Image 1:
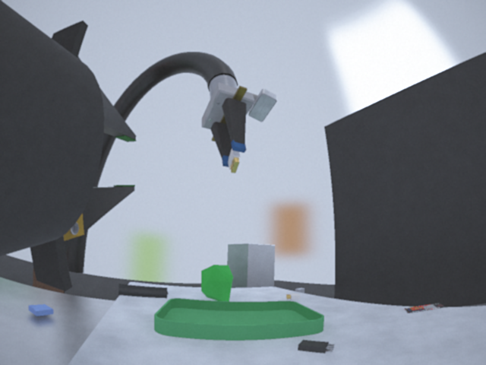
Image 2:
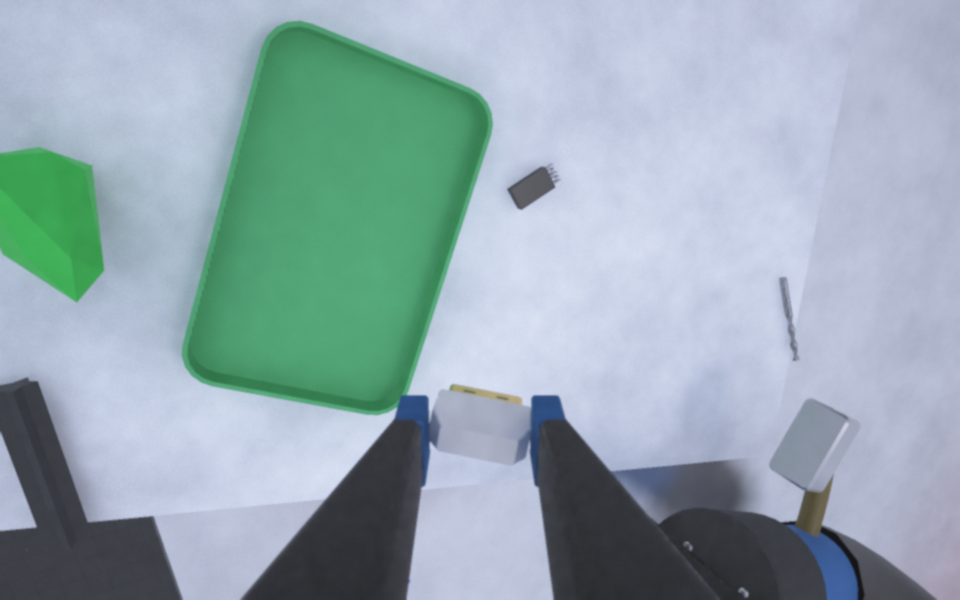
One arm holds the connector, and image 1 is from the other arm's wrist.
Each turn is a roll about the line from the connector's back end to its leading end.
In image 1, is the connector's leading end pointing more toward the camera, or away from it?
toward
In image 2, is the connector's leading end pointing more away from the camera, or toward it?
away
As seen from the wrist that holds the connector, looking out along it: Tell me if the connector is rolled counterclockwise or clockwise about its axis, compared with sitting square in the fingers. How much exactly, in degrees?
clockwise, 10 deg
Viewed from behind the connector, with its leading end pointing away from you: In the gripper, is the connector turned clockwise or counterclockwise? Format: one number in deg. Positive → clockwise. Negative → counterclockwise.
10
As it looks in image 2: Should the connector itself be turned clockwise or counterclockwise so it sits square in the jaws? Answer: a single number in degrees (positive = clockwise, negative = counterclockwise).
-10
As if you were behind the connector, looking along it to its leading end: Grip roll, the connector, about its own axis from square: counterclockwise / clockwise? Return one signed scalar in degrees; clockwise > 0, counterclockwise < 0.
10
